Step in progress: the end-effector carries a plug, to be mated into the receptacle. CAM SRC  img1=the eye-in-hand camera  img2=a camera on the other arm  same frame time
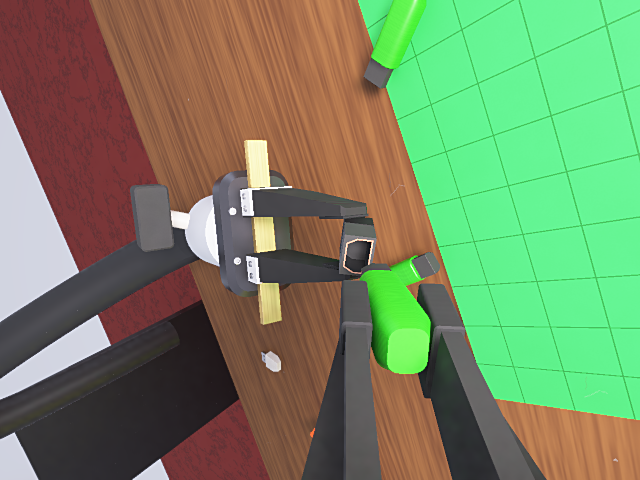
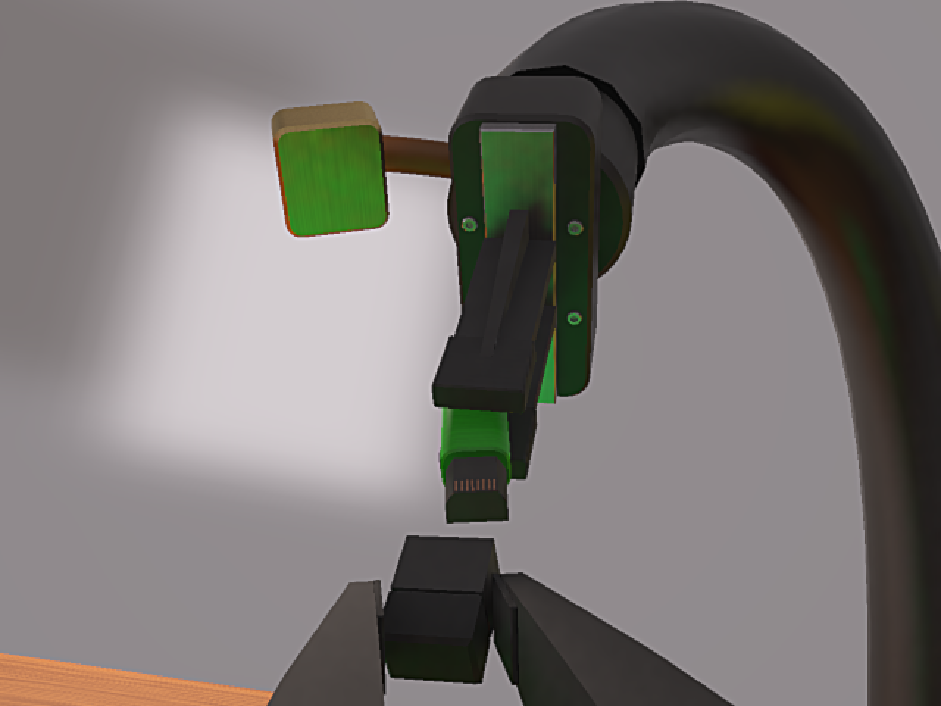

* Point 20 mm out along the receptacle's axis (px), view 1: [359, 279]
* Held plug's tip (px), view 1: [372, 281]
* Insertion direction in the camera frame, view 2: [-0.18, 0.58, -0.79]
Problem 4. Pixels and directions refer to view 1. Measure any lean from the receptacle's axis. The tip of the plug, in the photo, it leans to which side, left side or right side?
left
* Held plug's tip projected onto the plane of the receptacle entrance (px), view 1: [369, 258]
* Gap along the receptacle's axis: 20.3 mm
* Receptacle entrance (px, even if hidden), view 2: [454, 559]
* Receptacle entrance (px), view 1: [357, 256]
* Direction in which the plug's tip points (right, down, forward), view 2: [0.01, 0.52, -0.85]
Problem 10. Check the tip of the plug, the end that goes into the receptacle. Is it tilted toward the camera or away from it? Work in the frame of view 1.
Away from it
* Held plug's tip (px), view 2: [476, 507]
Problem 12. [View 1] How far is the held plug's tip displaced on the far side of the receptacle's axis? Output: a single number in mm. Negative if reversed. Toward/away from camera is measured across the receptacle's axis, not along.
1.6
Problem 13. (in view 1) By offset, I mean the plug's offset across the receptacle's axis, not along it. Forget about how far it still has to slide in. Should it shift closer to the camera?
Yes
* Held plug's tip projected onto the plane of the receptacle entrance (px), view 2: [459, 575]
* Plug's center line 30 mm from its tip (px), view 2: [475, 430]
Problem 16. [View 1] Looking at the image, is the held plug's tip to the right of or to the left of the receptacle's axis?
Right
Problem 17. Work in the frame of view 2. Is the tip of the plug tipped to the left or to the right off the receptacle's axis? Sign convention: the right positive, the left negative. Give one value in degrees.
10
